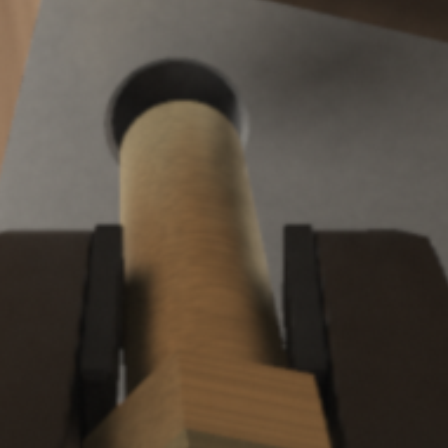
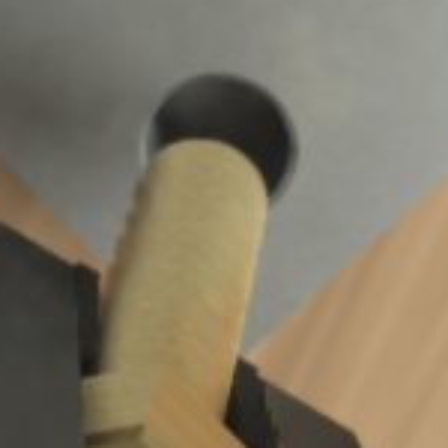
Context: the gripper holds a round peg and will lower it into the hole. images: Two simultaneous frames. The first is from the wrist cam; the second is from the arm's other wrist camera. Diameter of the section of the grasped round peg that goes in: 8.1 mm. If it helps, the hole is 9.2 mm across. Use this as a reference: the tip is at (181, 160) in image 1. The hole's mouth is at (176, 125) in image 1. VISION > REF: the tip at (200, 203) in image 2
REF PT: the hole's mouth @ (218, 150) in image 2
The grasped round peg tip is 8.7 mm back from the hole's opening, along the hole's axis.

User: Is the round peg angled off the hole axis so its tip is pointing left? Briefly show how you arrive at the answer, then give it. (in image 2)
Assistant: Tip at (200, 203)
30 mm back along its center line: (147, 396)
If it were straight, that would be at (184, 381)
The difference has a component of 34.9 px left
At about 19.49 px/mm, that's 34.9 / 19.49 = 1.8 mm
Its back end leans asin(1.8 / 30) = 3° that way, so its tip points right
So: No
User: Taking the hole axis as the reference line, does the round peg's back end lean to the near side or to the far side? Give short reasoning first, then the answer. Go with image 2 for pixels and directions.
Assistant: If it were straight, the round peg would be seen about 18° from end-on
It's seen about 20° from end-on
Its back end leans 20 - 18 = 2° to the far side, so its tip points to the near side
So: Far side
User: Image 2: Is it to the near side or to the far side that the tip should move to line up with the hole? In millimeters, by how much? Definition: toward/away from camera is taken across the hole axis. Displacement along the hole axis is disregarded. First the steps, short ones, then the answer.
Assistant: Image 2: tip at (200, 203), hole at (218, 150)
Image 1: tip at (181, 160), hole at (176, 125)
Let g be the gap along the axis, d the offset away from image 2's camera, and s the offset to the right in image 2
s ≈ -0.8 mm
In image 2 it looks 3.3 mm out along the axis: 0.29 g + 0.96 d + 0.01 s = 3.3
In image 1 it looks 2.3 mm out along the axis: 0.38 g - 0.82 d + 0.43 s = 2.3
Solving: g = 8.7 mm, d = 0.8 mm
So: 0.8 mm to the near side
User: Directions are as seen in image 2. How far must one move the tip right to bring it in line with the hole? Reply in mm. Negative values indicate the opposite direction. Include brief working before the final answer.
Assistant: Tip at (200, 203), hole at (218, 150)
Gap along the axis ≈ 8.7 mm
Pushed straight in, it lands at (204, 161)
Its miss has a component of 12.9 px left
Scale that way ≈ 15.79 px/mm
Offset = 12.9 / 15.79 = 0.8 mm
So: 0.8
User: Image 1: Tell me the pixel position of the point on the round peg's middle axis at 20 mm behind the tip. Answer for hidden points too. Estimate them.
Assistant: (196, 286)
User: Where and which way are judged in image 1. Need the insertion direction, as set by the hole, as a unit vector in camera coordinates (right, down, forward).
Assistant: [-0.03, -0.32, 0.95]
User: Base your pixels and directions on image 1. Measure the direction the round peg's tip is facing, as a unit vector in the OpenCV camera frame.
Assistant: [-0.06, -0.27, 0.96]
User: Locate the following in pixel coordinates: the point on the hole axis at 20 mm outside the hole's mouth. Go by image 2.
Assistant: (210, 251)
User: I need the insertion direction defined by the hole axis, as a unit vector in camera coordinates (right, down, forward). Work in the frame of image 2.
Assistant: [0.02, -0.24, 0.97]
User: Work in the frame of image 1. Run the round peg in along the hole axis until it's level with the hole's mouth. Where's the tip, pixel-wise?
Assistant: (181, 110)
